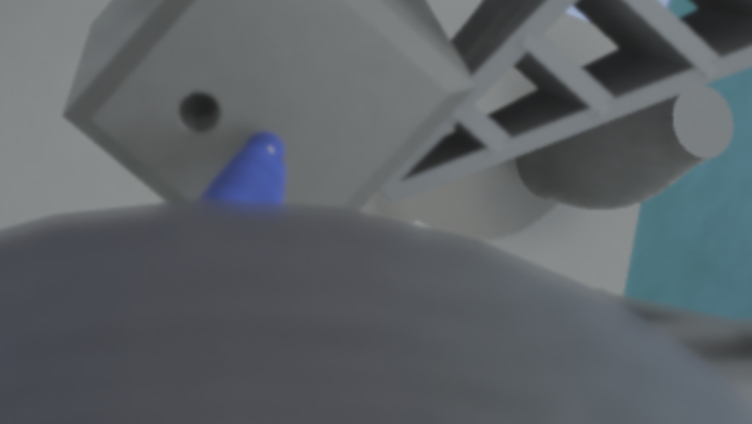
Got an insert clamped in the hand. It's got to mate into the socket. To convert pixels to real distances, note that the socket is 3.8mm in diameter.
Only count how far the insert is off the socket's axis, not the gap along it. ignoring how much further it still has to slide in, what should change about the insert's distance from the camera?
make it closer

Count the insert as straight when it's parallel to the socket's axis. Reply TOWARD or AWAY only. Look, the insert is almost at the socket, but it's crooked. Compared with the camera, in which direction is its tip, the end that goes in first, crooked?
TOWARD

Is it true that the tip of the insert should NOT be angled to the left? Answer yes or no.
no

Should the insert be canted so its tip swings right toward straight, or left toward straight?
Left

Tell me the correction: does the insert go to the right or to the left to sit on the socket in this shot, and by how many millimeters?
To the left, 5.9 millimeters

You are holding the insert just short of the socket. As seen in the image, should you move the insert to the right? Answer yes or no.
No

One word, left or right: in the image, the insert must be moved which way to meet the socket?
left
